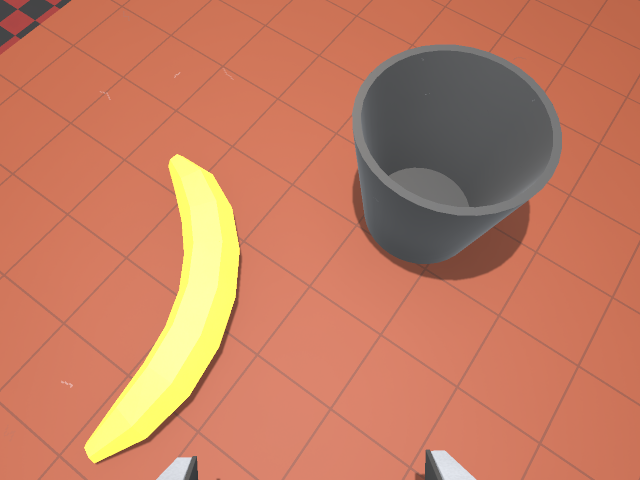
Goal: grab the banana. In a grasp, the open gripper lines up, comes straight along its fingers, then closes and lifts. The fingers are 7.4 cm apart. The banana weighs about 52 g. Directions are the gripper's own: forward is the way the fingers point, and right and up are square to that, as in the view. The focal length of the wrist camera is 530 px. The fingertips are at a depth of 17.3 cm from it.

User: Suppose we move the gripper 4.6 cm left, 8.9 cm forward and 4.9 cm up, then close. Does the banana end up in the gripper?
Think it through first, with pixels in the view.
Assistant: Open fingertips: (130, 266) and (287, 263)
Their height above the table: 1.2 cm
Way in: clear.
The fingers overlap it by 1.8 cm from their tips.
Width at the pads: 2.6 cm
Once gripped, the pads press on it head-on.
Weight: about 52 g
Center of mass: (189, 291)
The pads can hold that.
Answer: Yes

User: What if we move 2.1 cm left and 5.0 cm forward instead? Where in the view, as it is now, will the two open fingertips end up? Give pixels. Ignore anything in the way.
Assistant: (170, 399) and (347, 395)
